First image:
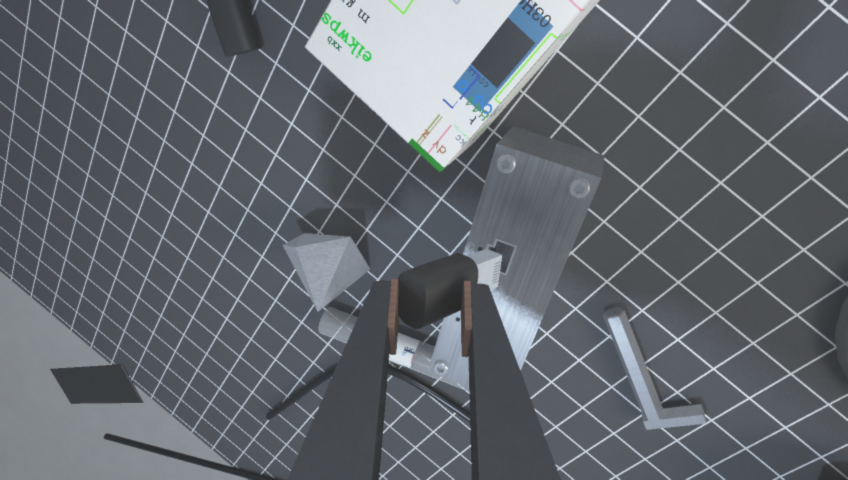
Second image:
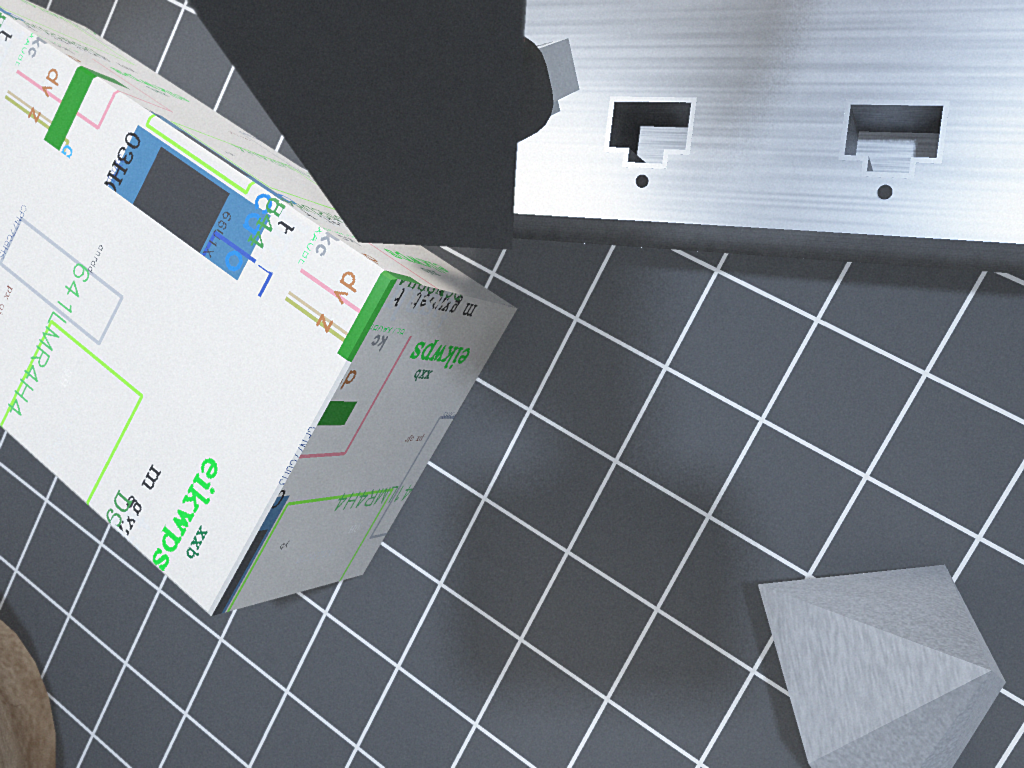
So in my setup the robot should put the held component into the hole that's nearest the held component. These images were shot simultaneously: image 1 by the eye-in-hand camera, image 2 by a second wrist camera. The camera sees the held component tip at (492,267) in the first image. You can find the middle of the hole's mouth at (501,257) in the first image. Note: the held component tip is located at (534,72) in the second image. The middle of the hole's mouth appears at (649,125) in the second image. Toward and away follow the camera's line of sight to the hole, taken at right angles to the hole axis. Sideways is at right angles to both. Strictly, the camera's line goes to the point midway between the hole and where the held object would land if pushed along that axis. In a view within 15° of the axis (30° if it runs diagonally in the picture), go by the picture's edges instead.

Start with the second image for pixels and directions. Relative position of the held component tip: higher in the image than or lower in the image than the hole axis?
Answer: Higher
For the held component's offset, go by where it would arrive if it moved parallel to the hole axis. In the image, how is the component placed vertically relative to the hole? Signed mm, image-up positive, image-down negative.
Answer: +1.2 mm
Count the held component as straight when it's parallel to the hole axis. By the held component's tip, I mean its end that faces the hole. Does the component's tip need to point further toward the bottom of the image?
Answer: Yes
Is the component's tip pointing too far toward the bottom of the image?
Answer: No
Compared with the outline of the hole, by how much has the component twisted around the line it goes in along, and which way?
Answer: Anticlockwise, 12°.
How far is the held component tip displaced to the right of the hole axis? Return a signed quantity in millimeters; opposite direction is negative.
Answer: -8.6
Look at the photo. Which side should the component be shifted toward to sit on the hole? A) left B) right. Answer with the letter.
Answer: B
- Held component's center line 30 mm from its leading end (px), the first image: (430,292)
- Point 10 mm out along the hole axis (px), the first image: (495,268)
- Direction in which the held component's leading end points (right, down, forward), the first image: [0.70, -0.21, 0.68]
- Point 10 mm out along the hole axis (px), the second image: (630,107)
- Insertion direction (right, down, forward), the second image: [0.39, 0.03, 0.92]
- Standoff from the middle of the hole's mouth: 25.7 mm
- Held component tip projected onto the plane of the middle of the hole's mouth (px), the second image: (595,123)
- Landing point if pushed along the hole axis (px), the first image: (507,238)
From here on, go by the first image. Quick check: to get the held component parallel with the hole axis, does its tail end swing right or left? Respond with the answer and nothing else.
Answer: Right
